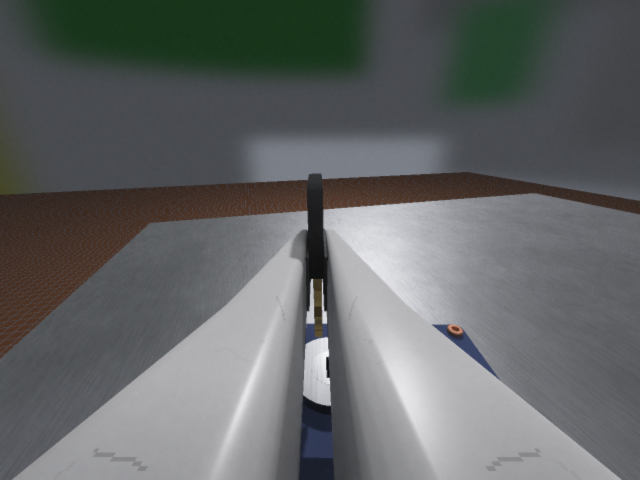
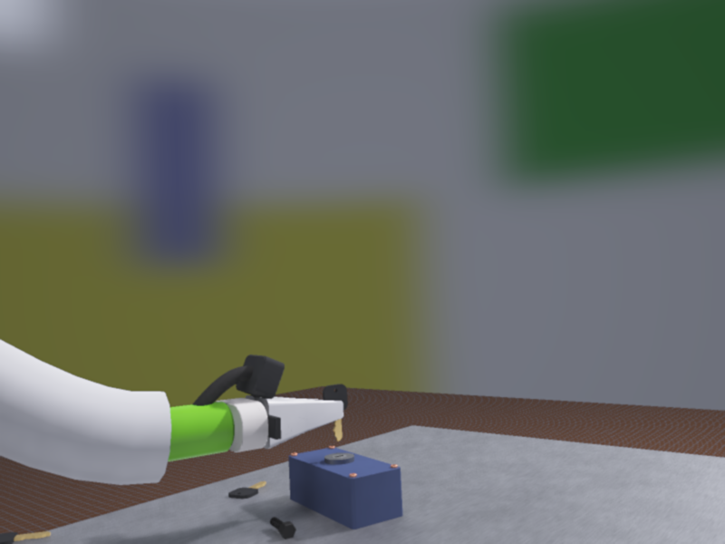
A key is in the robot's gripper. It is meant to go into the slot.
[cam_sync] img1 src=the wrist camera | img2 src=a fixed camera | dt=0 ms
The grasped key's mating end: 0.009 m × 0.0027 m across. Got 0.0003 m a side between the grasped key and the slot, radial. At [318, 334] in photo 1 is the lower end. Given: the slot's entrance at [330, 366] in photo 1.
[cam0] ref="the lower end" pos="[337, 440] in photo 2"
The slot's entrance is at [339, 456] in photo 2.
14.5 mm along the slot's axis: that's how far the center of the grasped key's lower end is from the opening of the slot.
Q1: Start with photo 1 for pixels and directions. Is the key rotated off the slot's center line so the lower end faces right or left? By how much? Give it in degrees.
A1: 0.8° right
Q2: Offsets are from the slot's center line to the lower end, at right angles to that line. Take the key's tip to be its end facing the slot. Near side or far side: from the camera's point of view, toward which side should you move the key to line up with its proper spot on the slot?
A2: Near side
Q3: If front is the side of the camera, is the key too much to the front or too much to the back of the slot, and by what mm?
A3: Too much to the back, 1.8 mm.
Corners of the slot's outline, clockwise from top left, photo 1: [326, 356], [334, 356], [335, 377], [326, 377]
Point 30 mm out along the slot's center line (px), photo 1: [332, 303]
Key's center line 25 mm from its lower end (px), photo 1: [317, 276]
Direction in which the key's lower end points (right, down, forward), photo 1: [0.02, 0.91, 0.42]
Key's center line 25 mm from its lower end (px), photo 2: [336, 415]
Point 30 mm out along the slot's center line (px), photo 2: [338, 426]
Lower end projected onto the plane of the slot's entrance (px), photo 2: [338, 455]
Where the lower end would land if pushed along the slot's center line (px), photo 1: [318, 362]
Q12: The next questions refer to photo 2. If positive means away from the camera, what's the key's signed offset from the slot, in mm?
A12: +4.9 mm
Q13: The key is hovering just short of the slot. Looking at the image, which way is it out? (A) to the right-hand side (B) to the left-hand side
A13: B
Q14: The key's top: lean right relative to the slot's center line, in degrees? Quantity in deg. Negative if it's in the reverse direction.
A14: -1.1
